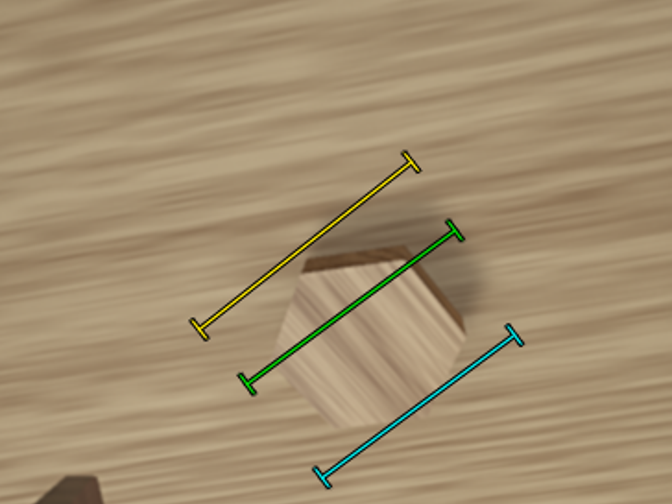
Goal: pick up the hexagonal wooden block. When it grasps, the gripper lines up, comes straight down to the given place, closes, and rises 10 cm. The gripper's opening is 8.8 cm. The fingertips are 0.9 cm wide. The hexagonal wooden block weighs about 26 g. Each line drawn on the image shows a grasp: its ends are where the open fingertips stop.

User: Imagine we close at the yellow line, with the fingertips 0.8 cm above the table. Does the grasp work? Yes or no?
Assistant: No
